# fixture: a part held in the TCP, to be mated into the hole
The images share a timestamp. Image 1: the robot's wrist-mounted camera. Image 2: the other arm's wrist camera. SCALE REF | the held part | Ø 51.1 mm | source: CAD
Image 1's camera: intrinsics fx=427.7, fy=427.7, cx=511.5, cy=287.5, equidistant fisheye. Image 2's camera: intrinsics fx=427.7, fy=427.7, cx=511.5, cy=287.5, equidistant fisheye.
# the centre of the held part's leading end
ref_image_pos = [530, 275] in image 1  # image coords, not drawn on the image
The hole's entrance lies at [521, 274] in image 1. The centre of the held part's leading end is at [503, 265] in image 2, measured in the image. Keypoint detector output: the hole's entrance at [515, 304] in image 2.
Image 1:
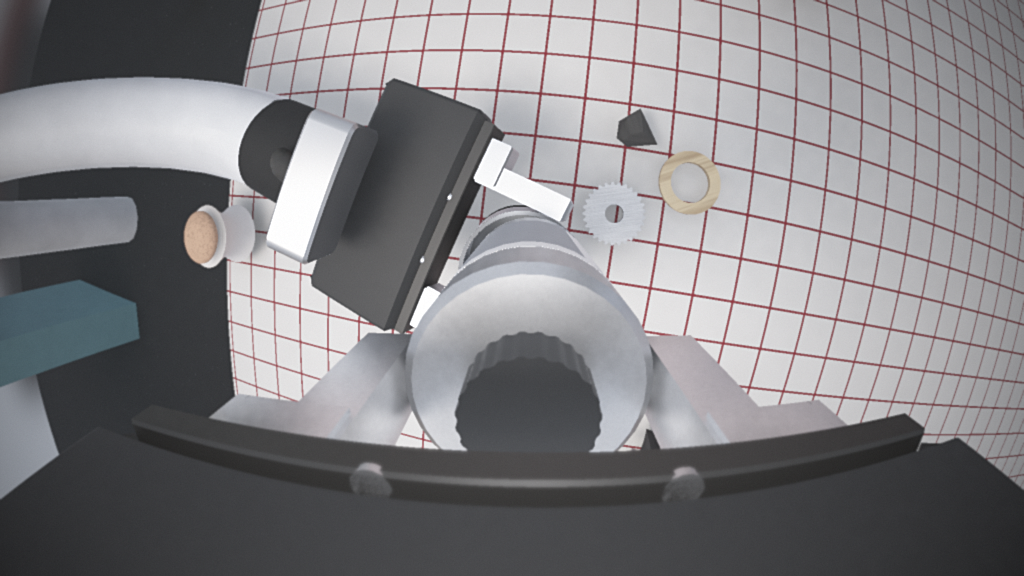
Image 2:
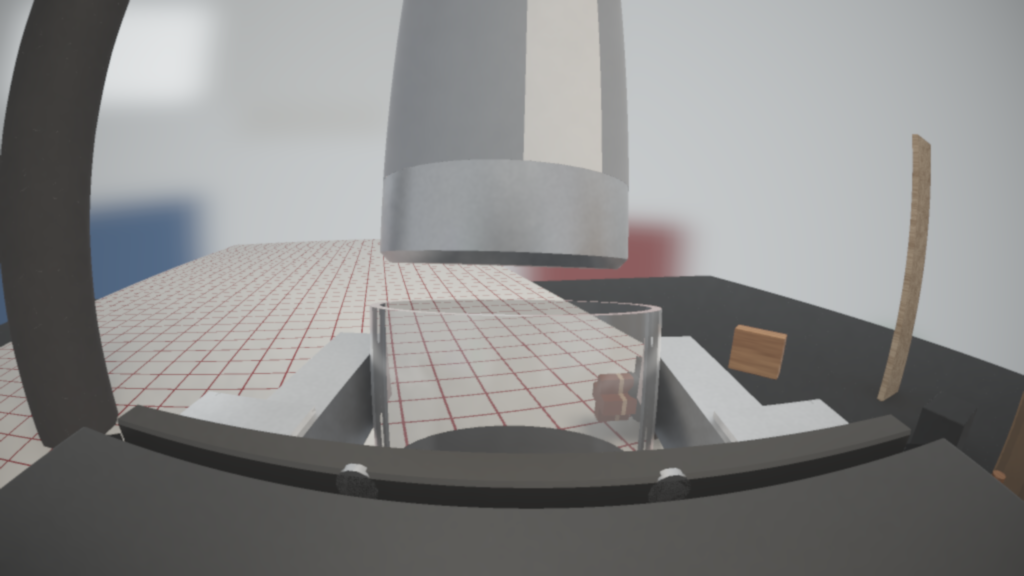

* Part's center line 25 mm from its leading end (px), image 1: [529, 289]
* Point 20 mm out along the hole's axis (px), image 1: [522, 284]
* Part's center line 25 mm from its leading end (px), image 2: [507, 148]
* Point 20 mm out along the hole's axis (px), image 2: [516, 206]
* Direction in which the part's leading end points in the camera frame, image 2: [-0.03, 1.00, 0.05]
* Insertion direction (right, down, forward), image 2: [-0.01, 1.00, 0.01]
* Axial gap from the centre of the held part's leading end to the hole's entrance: 8.1 mm
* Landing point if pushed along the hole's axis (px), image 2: [503, 304]
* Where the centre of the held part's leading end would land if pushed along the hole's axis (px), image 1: [529, 272]
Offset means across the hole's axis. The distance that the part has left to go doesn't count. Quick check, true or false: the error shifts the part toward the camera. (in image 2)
False
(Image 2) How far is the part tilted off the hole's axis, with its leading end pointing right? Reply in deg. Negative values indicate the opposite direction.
-1
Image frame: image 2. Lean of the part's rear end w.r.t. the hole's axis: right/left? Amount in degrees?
1° right
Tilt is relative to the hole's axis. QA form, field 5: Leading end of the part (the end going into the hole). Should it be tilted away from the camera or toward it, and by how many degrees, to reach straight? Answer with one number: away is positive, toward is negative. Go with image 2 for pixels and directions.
-2°
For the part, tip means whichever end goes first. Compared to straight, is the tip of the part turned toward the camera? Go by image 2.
No
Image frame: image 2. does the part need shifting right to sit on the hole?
yes
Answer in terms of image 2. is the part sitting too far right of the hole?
no
